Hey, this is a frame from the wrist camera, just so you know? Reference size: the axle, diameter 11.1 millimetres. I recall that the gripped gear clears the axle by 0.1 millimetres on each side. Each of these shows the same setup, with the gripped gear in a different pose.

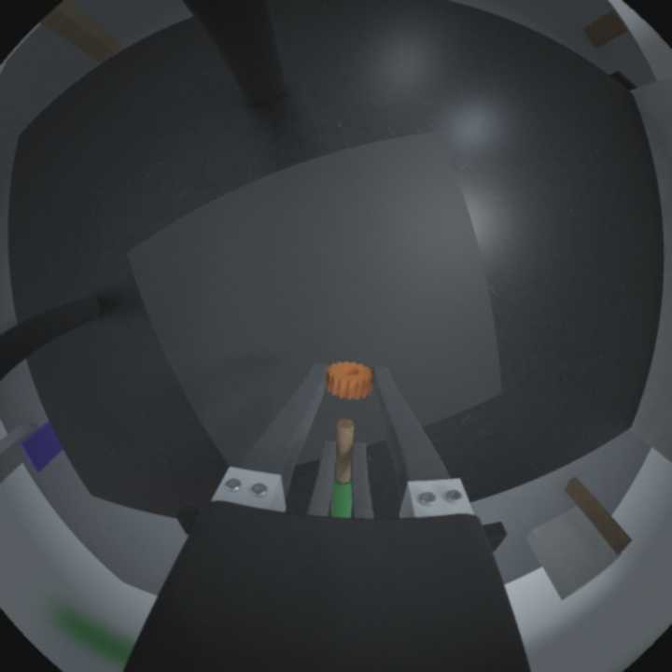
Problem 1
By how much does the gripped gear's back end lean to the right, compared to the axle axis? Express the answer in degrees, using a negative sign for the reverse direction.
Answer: 4

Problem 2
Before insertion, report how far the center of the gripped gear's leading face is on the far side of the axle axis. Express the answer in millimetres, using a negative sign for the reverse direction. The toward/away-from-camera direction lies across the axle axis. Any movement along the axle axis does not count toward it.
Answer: 2.4

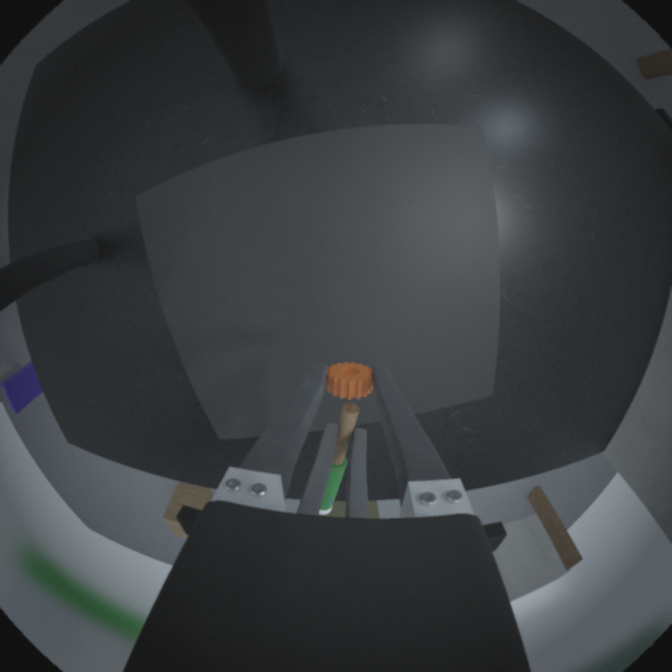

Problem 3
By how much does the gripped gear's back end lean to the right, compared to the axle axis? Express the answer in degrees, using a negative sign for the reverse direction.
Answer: -10

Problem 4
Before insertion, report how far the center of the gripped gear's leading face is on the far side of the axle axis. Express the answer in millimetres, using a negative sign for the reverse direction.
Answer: 0.6

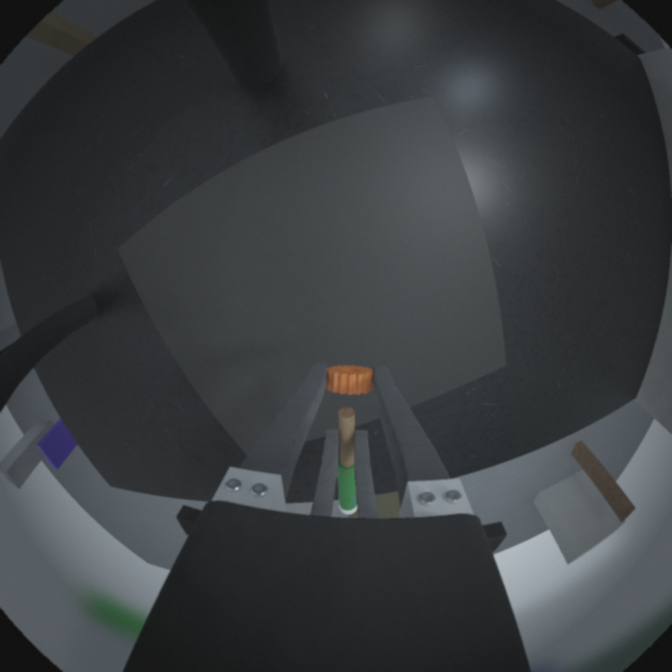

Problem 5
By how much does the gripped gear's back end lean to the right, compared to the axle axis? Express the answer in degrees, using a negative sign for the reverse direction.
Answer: 3

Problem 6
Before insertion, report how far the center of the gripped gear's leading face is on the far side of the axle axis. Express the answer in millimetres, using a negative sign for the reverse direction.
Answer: -1.3

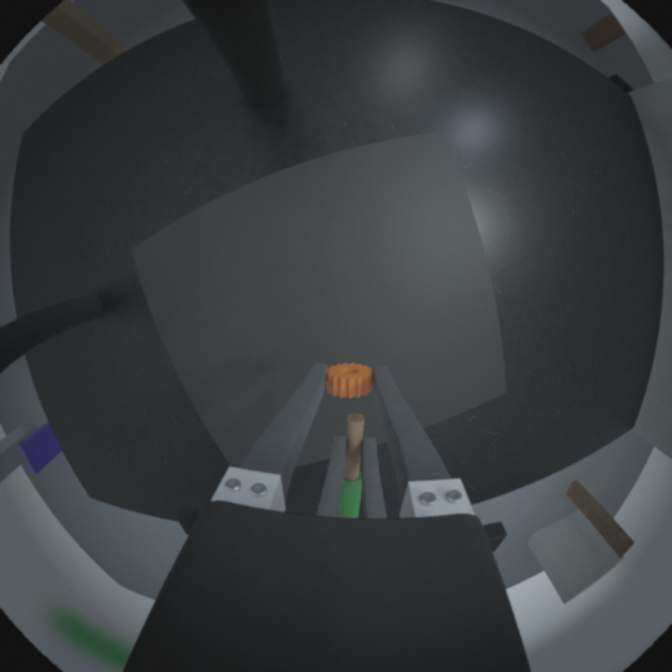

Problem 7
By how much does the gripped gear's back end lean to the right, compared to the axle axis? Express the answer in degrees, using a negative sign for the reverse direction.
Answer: -3

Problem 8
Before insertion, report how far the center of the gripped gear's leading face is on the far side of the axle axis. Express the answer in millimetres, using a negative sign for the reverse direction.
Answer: 2.3

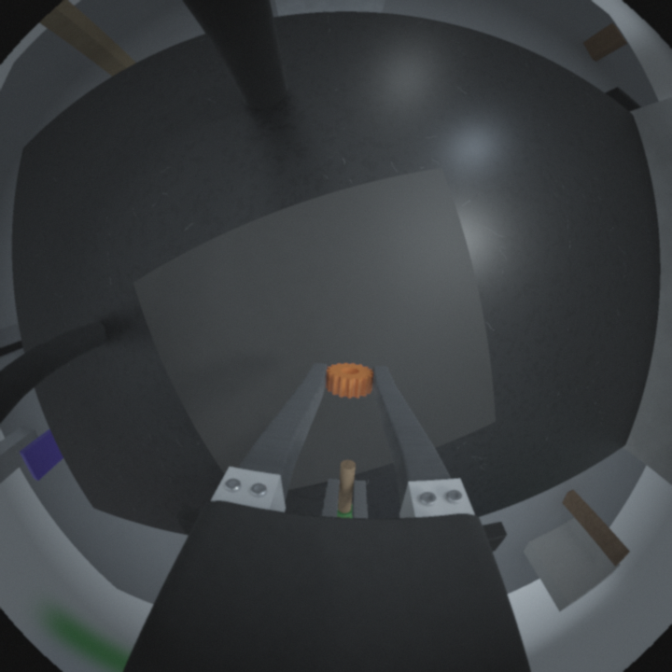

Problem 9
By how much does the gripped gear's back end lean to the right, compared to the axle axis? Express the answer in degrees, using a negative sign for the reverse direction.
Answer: 1

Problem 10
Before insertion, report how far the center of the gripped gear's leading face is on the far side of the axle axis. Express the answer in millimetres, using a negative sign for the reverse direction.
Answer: -0.4

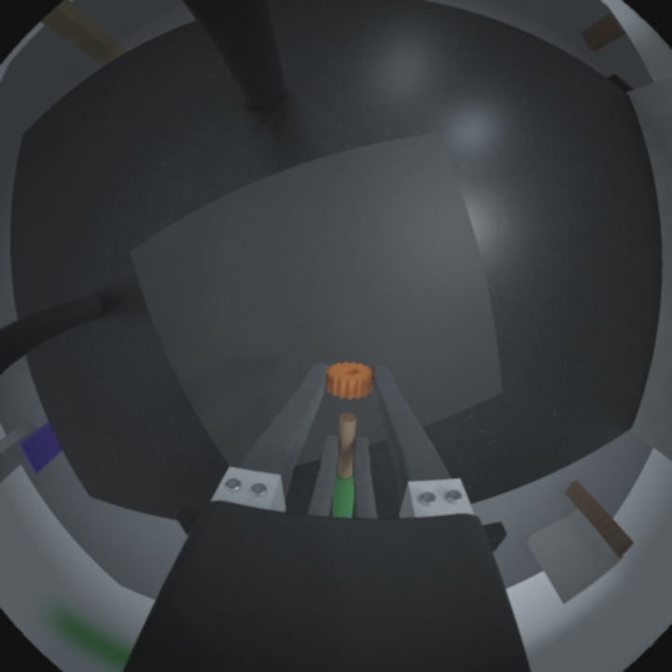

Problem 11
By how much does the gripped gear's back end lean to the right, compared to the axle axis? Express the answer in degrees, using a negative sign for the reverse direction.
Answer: 0

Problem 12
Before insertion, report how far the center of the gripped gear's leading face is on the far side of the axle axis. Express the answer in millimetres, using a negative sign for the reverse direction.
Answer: 0.0

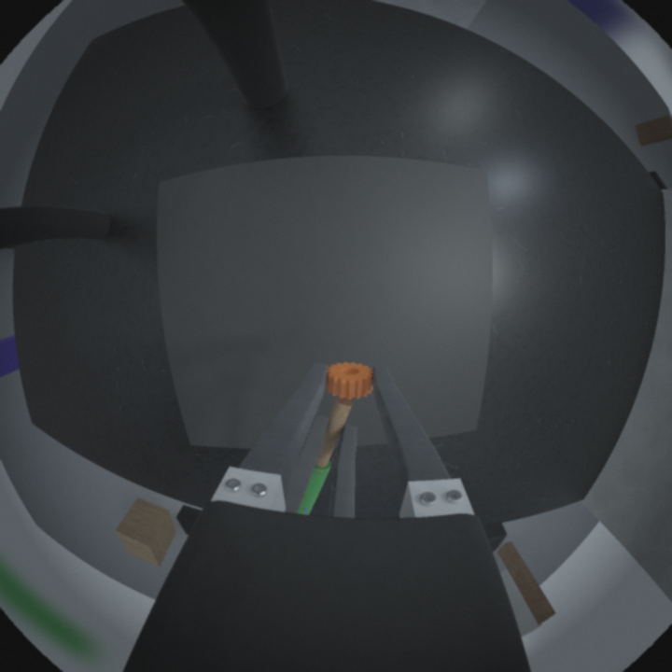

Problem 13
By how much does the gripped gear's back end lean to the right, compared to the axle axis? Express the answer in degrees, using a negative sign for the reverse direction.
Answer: -16

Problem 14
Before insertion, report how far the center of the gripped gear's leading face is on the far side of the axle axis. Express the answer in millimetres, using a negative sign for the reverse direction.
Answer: 2.1

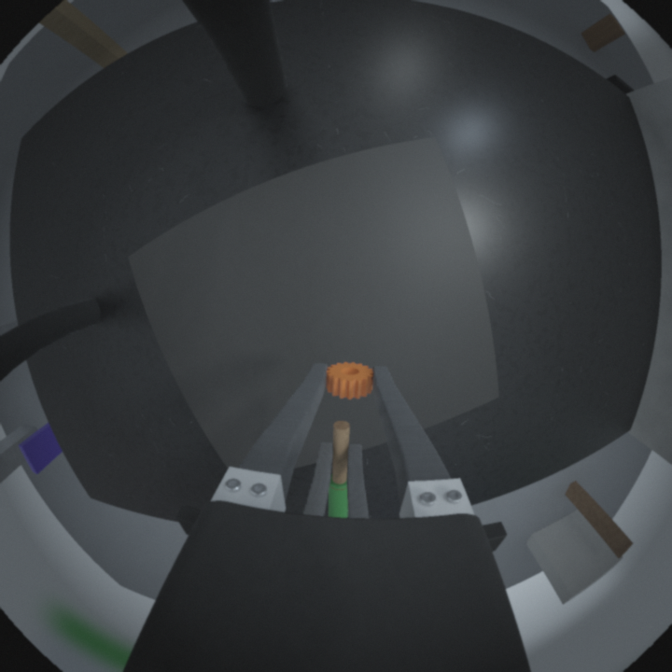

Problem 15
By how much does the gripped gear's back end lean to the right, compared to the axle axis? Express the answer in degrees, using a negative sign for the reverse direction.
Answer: 0

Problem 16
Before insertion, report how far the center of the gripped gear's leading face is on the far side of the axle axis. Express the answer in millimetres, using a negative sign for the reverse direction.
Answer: 0.0
